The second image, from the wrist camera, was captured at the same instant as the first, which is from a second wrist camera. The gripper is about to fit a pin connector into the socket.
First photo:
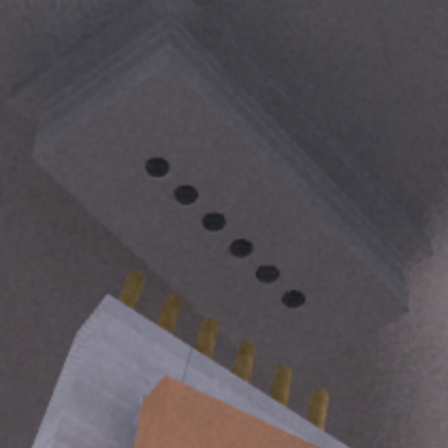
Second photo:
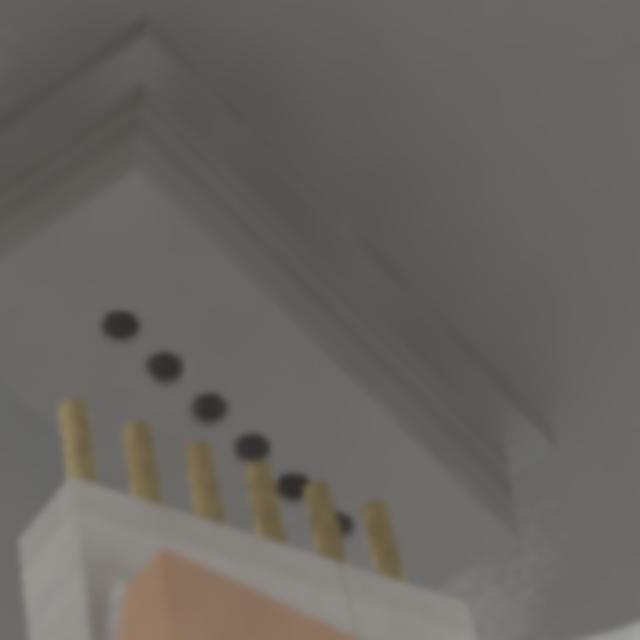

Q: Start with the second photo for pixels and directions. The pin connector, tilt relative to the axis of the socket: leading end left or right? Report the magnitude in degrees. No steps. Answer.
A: left, 9 deg

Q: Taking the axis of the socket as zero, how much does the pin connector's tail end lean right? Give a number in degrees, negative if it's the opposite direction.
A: +9

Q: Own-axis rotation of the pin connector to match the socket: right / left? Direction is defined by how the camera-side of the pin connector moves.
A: right

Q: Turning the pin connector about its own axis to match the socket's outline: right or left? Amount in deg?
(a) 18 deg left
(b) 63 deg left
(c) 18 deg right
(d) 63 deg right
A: c

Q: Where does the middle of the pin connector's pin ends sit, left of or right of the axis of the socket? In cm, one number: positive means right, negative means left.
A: -0.01

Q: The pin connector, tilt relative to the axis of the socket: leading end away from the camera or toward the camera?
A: toward

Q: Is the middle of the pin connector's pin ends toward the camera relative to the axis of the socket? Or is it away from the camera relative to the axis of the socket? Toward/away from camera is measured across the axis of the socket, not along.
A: toward

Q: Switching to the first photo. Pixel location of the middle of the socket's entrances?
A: (227, 236)

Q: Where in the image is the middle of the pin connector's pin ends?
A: (228, 336)

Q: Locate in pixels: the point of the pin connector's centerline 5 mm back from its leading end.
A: (219, 376)

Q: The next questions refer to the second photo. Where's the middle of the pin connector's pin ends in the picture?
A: (228, 460)

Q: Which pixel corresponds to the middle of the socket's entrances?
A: (230, 430)

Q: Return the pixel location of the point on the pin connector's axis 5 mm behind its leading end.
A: (243, 541)

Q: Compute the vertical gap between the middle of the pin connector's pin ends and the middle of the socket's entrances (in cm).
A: 0.70 cm

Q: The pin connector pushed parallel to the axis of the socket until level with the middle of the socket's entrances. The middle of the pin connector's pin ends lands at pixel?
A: (228, 365)

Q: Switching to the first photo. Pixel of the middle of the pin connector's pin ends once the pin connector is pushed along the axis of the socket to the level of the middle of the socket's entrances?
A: (228, 278)

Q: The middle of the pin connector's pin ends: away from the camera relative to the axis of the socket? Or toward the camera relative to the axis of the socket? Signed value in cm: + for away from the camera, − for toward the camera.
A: +0.43

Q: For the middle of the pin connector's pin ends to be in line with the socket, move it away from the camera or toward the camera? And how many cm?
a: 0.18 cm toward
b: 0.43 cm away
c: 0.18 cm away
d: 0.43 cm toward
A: d
